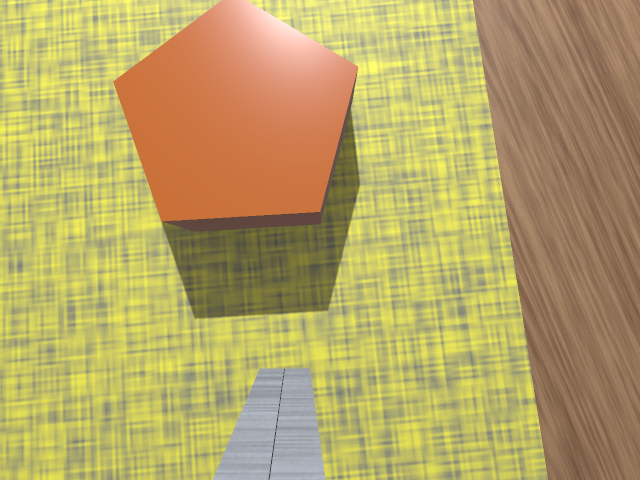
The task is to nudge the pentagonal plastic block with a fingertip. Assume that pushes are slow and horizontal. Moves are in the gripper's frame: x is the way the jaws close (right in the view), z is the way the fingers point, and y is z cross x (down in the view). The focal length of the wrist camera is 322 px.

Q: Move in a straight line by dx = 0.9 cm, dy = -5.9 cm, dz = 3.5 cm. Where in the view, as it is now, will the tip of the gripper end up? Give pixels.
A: [317, 146]

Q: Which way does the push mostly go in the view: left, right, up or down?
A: up

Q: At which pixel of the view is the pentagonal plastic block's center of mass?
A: [246, 130]

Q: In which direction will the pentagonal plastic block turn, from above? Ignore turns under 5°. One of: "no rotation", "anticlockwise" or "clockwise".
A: anticlockwise
